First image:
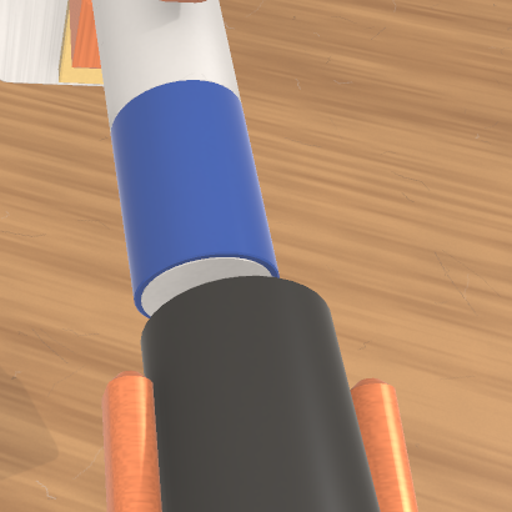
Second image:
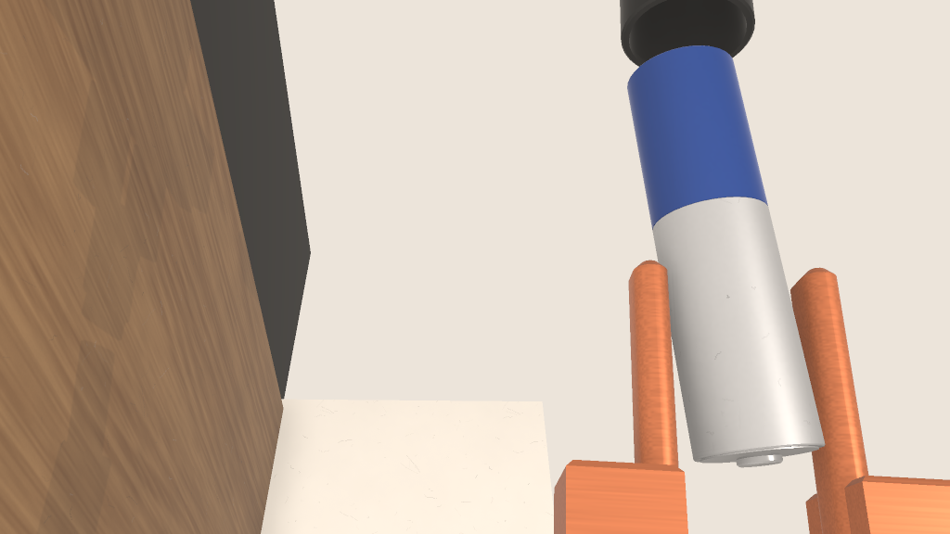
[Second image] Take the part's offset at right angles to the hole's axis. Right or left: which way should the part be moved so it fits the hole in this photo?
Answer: right
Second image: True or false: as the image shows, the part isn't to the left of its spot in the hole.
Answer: False
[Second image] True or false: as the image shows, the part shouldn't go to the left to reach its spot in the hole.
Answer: True
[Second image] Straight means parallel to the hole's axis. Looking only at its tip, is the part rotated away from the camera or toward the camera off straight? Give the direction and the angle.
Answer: Toward the camera, 5°
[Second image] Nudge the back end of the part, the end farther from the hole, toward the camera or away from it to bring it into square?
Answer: Toward the camera
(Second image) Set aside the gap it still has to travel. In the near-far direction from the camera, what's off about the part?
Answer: It's too far from the camera.
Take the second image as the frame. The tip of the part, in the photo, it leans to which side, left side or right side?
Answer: left
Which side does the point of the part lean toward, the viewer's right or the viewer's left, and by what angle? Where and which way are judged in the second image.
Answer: The viewer's left, 7°
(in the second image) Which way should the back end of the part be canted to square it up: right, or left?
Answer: It should be canted left.
